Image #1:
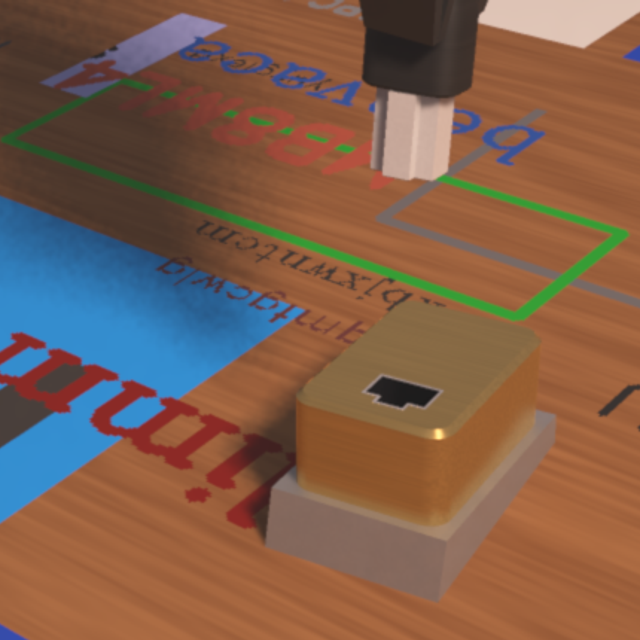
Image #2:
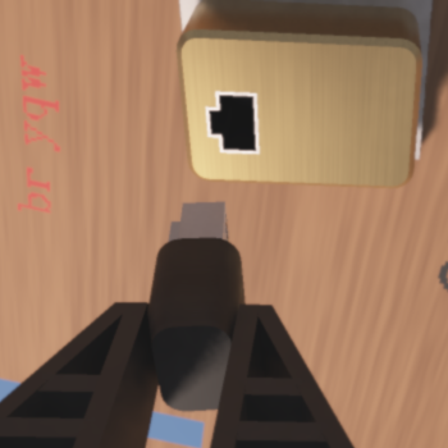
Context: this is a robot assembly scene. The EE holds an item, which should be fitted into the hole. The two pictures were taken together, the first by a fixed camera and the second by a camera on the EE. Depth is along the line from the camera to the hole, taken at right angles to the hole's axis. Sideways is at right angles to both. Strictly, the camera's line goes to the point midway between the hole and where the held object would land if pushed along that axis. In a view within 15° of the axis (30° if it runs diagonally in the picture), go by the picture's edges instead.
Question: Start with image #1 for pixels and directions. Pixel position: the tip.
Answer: [408, 171]
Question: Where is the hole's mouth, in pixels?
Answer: [402, 391]
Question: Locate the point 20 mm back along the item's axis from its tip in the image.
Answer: [418, 56]
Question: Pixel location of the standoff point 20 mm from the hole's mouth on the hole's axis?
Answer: [406, 294]
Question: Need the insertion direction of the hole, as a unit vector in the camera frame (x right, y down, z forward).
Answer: [0.01, 0.86, 0.51]
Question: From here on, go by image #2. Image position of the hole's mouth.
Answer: [237, 123]
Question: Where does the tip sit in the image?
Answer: [207, 232]
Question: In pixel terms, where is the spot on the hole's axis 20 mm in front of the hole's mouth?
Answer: [224, 169]
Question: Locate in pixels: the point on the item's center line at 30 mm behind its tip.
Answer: [197, 349]
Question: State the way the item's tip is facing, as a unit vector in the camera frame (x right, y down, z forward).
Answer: [-0.11, -0.63, 0.77]
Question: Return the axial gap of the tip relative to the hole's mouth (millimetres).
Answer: 43.1 mm
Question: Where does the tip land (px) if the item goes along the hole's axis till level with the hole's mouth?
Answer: [240, 120]
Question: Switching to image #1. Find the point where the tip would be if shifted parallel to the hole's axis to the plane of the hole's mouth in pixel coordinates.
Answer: [401, 389]
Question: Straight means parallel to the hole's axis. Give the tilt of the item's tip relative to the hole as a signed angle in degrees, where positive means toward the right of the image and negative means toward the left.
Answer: -3°
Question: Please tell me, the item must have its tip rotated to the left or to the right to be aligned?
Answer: To the right.
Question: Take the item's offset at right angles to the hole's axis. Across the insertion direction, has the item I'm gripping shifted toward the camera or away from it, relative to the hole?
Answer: It has shifted away from the camera.
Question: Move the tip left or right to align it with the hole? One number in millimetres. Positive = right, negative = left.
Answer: 0.3
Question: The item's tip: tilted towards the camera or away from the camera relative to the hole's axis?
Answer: Towards
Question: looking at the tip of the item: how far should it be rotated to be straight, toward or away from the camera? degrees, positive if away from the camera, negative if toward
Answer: +5°
